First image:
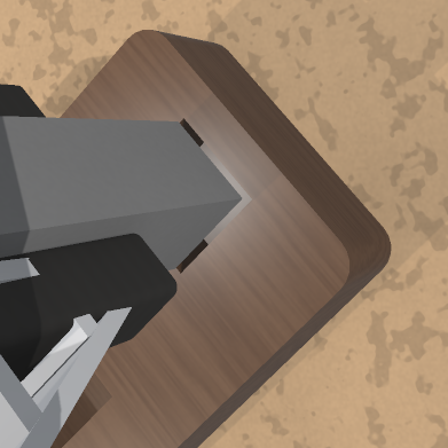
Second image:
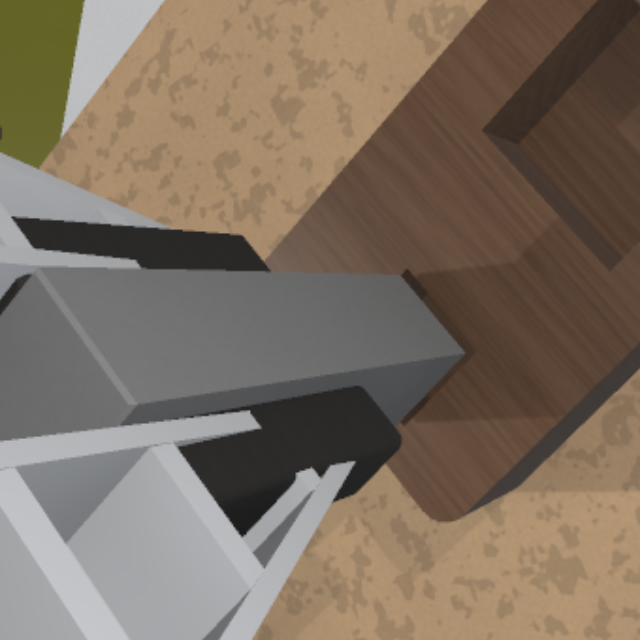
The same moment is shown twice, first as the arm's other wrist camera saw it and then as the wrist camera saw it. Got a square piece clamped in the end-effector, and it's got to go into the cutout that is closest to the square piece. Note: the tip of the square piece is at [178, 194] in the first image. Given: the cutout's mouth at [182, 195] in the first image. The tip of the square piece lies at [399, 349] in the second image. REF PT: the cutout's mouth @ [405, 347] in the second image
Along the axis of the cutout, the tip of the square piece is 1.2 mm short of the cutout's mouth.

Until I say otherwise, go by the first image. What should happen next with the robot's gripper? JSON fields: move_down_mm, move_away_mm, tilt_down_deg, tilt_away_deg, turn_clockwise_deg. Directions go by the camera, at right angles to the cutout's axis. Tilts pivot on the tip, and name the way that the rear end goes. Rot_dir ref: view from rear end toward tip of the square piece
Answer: {"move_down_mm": 0.2, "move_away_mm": 0.1, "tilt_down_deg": 0, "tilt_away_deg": 0, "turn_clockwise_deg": 0}
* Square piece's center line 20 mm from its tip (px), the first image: [77, 207]
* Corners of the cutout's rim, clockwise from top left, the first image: [183, 118], [252, 199], [180, 273], [116, 192]
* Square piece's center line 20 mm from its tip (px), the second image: [296, 362]
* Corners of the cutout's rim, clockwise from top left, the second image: [407, 268], [476, 351], [404, 426], [338, 344]
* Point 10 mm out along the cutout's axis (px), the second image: [359, 353]
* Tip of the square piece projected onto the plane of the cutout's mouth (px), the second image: [404, 349]
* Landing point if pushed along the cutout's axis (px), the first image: [182, 194]
